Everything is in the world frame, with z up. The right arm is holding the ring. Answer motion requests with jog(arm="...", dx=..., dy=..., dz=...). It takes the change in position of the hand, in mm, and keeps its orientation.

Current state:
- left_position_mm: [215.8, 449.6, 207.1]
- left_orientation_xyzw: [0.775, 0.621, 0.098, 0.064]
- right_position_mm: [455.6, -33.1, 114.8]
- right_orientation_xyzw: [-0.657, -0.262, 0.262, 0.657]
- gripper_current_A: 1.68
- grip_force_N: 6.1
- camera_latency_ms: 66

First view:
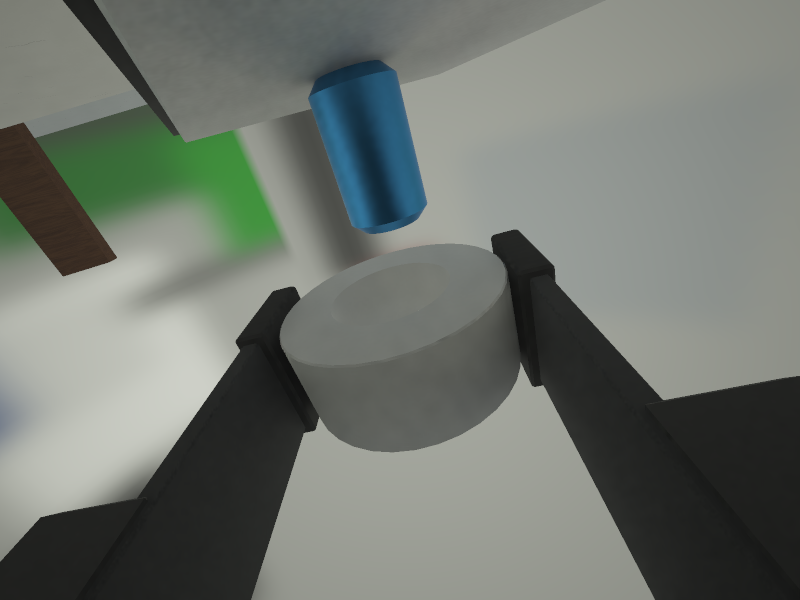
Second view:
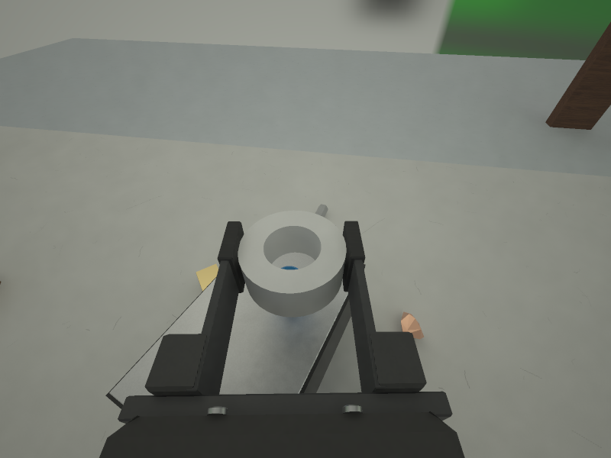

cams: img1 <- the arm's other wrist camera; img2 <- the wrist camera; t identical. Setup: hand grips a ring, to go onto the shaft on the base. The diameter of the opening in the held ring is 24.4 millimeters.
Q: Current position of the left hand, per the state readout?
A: [215.8, 449.6, 207.1]
